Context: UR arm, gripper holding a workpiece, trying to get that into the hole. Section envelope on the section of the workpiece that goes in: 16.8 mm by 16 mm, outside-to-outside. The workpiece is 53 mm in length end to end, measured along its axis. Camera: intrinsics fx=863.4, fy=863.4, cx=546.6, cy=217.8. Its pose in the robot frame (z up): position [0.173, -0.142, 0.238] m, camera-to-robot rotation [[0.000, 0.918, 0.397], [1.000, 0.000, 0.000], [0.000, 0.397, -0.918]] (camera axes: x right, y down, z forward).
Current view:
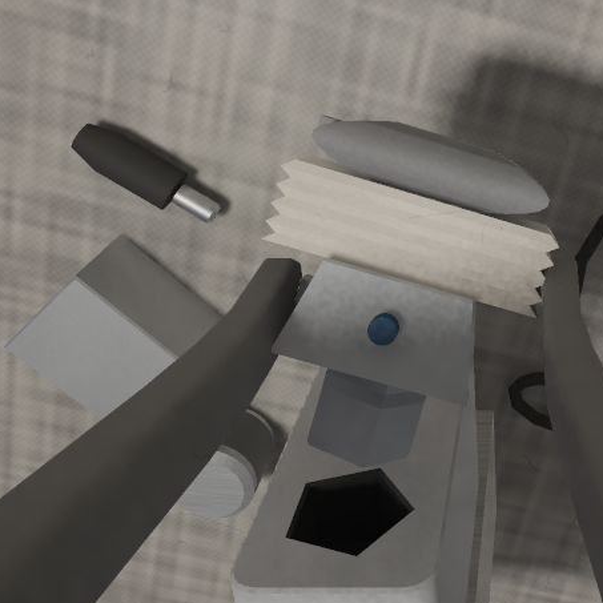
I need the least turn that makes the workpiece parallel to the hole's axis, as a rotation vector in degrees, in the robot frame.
[0, 17, 17]
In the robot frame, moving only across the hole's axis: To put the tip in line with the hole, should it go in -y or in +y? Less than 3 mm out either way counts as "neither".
neither
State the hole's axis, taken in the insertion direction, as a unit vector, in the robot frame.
[1.00, 0.00, 0.00]
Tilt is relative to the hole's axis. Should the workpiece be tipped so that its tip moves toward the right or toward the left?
Its tip should move toward the right.
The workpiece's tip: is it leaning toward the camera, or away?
toward
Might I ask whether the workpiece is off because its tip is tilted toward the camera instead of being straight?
Yes
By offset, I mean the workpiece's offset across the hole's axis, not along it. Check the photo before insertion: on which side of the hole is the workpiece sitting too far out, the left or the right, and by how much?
The right, 2 mm
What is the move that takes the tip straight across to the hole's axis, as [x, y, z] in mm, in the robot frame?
[0.0, -2.2, 0.4]
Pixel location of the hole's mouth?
(349, 509)
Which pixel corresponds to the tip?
(355, 444)
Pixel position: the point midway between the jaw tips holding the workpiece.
(423, 280)
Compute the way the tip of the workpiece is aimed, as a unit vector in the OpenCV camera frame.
[-0.29, 0.95, 0.09]
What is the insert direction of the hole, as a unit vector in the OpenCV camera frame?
[0.00, 0.92, 0.40]
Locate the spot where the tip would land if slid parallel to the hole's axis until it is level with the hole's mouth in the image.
(362, 507)
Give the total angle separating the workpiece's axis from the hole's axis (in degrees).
24
